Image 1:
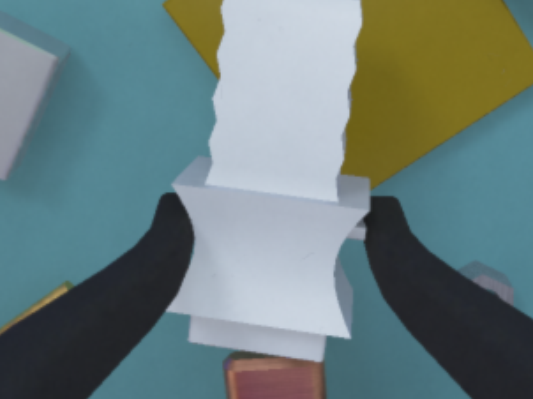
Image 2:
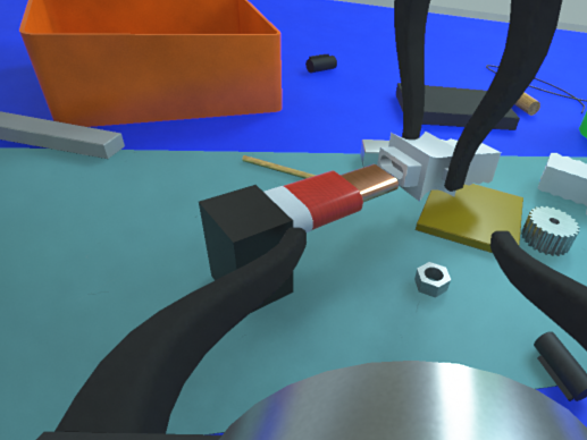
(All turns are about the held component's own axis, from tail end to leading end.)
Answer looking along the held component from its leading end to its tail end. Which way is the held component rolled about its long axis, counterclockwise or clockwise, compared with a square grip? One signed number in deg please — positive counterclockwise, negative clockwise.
6

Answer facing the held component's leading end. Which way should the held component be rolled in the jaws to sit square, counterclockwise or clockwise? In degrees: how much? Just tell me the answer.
Clockwise, 6 degrees
